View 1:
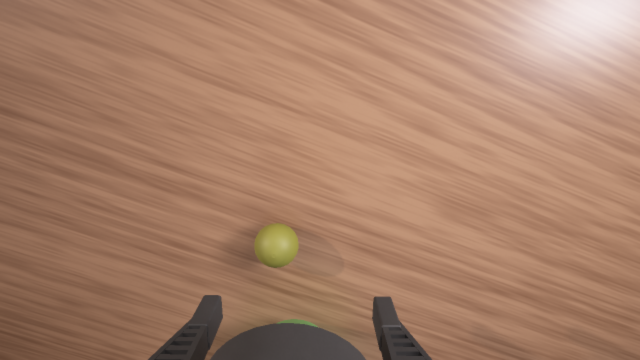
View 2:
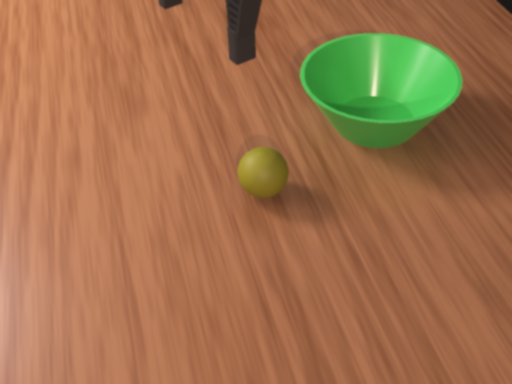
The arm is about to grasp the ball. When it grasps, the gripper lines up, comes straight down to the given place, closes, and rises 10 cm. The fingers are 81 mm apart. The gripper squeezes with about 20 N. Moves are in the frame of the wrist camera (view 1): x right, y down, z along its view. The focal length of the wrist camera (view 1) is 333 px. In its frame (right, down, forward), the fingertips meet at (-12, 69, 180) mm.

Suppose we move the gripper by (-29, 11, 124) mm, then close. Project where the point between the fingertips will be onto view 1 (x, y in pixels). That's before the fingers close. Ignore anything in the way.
(274, 267)

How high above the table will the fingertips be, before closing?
25 mm

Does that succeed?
No.

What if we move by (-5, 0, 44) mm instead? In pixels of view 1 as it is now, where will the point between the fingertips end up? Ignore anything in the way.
(295, 282)

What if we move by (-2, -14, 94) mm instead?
(302, 247)

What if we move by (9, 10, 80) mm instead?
(316, 281)

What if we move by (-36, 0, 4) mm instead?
(233, 304)
